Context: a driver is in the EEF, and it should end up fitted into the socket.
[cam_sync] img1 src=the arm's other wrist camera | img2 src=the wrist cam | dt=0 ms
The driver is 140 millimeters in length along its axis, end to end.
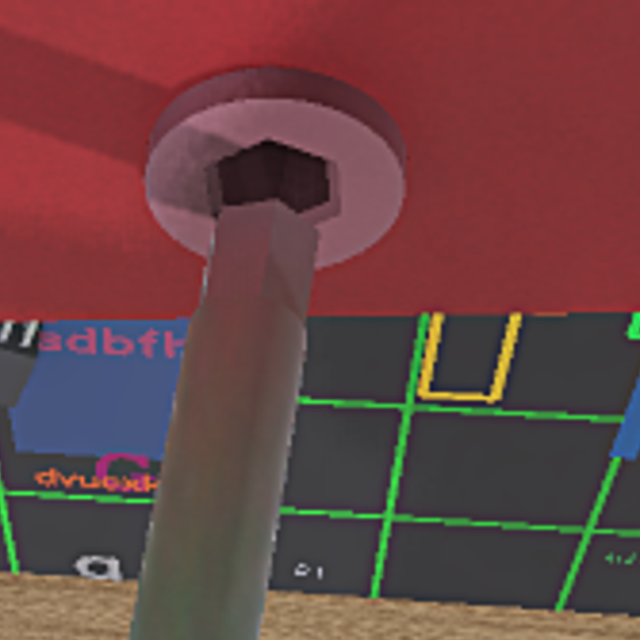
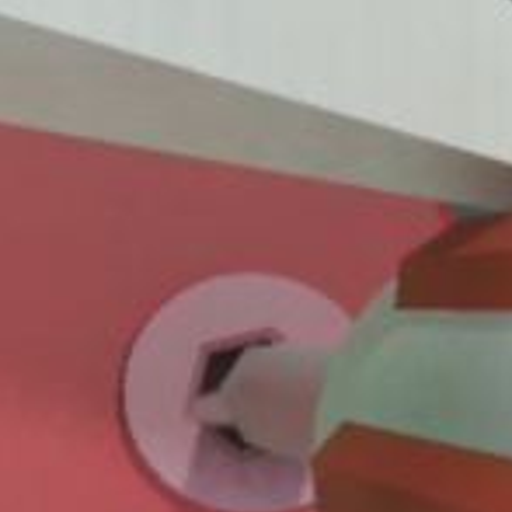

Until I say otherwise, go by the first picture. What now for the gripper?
Tilt the driver's back end 3° right and 4° farther from the camera, pivoting on its leading end. Roll it 17° counterclockwise, as seen from its back end. Shift the driver 0.7 mm closer to the camera. Then guide it straight in.

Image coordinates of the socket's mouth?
(273, 190)

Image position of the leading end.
(265, 234)

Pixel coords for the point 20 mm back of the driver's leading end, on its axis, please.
(228, 440)

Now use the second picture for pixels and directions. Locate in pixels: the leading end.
(275, 394)

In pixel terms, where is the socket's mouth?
(256, 394)

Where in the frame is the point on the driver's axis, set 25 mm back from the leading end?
(329, 405)

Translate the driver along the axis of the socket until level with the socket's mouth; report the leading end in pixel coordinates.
(265, 396)

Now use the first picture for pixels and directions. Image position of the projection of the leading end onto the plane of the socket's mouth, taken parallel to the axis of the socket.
(268, 196)
